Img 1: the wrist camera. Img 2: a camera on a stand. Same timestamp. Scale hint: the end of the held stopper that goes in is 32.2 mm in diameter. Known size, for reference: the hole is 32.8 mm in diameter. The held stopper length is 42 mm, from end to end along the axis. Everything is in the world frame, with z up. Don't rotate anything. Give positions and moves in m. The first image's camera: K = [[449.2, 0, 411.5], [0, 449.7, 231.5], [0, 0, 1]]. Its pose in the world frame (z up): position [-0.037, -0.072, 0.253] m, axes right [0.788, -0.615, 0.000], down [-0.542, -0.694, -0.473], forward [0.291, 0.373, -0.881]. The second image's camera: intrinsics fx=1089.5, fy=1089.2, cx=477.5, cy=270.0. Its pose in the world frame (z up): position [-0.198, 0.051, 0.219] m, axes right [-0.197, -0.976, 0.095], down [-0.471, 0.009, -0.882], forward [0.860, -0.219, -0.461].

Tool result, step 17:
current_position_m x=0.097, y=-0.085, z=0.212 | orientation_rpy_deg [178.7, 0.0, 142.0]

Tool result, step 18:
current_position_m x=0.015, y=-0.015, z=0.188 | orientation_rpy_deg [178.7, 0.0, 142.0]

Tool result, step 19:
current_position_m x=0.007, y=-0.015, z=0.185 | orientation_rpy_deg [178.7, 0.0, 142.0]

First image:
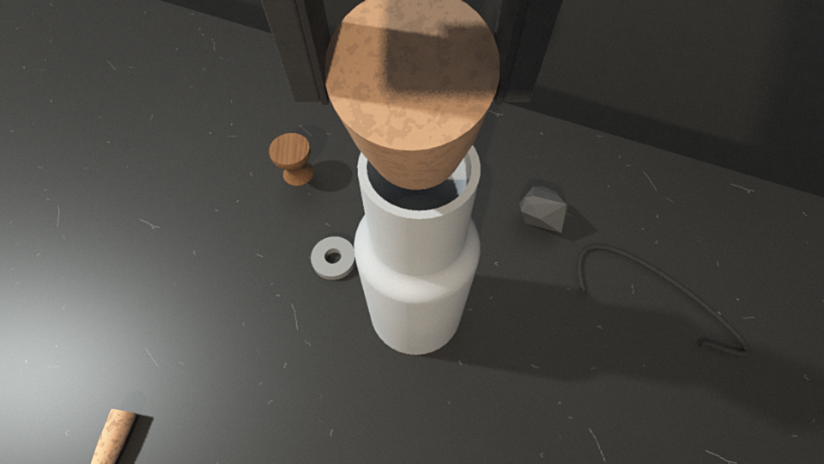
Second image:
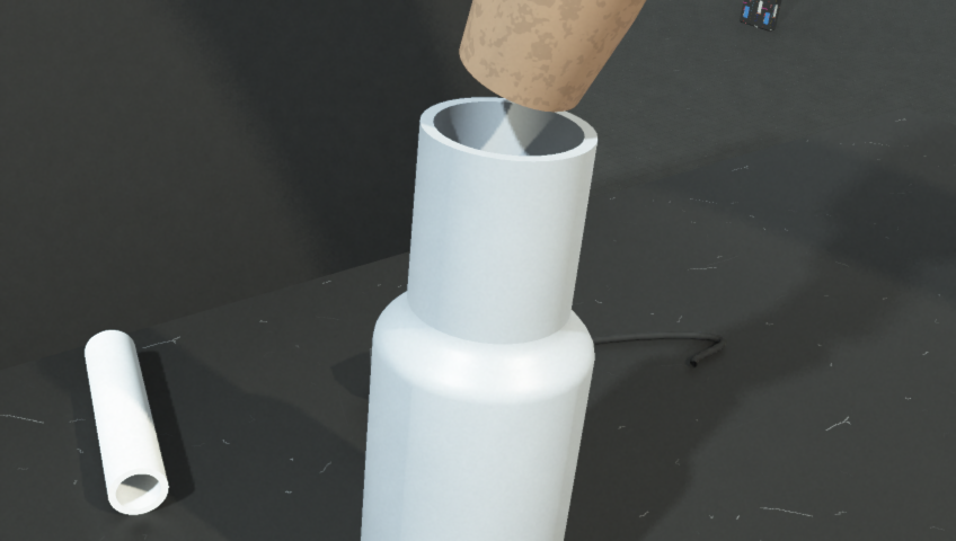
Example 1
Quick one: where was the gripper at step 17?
x=0.097, y=-0.085, z=0.212
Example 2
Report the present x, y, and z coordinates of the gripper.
x=0.007, y=-0.015, z=0.185
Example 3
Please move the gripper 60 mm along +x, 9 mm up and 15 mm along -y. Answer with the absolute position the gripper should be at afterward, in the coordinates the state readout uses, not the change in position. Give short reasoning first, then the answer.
Now at x=0.007, y=-0.015, z=0.185
Move by x=0.060, y=-0.015, z=0.009
x: 0.007 + 0.060 = 0.067
y: -0.015 - 0.015 = -0.030
z: 0.185 + 0.009 = 0.194
Final answer: x=0.067, y=-0.030, z=0.194
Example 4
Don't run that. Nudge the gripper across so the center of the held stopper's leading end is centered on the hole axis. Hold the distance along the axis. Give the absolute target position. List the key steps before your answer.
Now at x=0.007, y=-0.015, z=0.185
Move by x=0.002, y=0.001, z=0.000
x: 0.007 + 0.002 = 0.009
y: -0.015 + 0.001 = -0.014
z: 0.185 + 0.000 = 0.185
Final answer: x=0.009, y=-0.014, z=0.185
